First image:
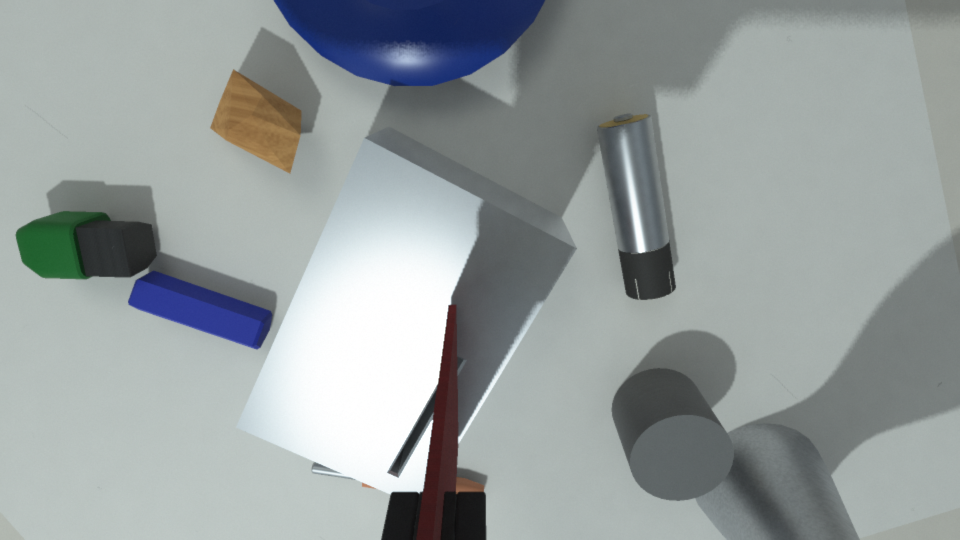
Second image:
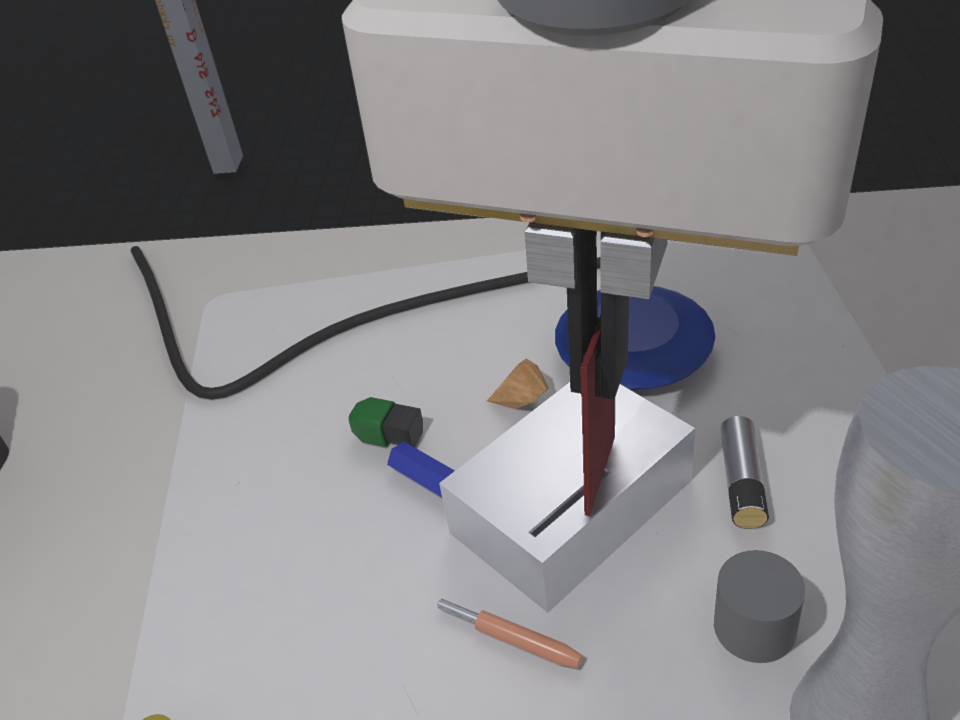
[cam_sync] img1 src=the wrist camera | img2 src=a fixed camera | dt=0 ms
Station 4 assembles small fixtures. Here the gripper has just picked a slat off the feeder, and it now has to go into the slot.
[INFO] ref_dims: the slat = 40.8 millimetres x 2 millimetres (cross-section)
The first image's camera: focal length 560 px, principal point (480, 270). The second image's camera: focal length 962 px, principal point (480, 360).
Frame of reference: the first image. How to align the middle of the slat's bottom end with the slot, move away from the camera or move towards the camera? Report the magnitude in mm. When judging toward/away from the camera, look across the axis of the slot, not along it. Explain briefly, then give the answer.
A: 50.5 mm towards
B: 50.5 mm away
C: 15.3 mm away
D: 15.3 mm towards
The first image: leading end at (453, 376), slot at (425, 418)
The second image: leading end at (600, 475), slot at (570, 501)
Let g be the gap along the axis, d the offset away from the first image's camera, and s the offset to the right in the first image
s ≈ 5.6 mm
In the first image it looks -11.8 mm out along the axis: 0.56 g + 0.82 d - 0.03 s = -11.8
In the second image it looks 9.3 mm out along the axis: 0.64 g - 0.68 d - 0.37 s = 9.3
Solving: g = 1.6 mm, d = -15.3 mm
So: C
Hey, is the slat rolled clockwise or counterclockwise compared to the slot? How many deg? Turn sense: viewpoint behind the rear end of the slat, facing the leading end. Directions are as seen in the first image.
Counterclockwise, 28 degrees
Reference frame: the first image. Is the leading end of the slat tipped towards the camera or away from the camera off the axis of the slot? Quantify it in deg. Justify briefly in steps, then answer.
Leading end at (453, 376)
50 mm back along its center line: (441, 522)
If it were straight, that would be at (434, 519)
The difference has a component of 2.2 px away from the camera
At about 4.54 px/mm, that's 2.2 / 4.54 = 0.5 mm
Its rear end leans asin(0.5 / 50) = 1° that way, so its leading end points towards the camera
So: Towards, 1 degree
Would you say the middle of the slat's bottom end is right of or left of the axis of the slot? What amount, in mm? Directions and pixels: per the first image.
Right, 5.6 mm
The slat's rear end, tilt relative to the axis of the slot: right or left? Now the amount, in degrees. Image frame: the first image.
Right, 1 degree
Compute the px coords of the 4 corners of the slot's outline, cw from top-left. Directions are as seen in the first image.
(455, 357), (463, 361), (397, 475), (389, 472)
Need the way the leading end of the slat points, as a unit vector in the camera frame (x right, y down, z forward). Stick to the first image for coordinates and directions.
[0.00, -0.34, 0.94]
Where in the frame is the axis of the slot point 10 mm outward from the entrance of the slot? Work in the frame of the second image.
(569, 484)
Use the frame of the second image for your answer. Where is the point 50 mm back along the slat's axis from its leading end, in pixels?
(599, 383)
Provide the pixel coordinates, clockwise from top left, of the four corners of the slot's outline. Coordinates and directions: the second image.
(530, 532), (604, 469), (608, 472), (535, 535)
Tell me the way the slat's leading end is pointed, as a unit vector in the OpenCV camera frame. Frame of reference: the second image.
[0.09, 0.73, 0.68]
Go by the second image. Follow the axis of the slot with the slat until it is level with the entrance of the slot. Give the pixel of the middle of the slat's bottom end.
(600, 477)
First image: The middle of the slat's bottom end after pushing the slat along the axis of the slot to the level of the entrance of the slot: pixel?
(454, 373)
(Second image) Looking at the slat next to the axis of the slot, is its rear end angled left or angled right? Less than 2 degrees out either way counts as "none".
none
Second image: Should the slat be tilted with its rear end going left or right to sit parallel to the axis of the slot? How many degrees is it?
Left, 1 degree
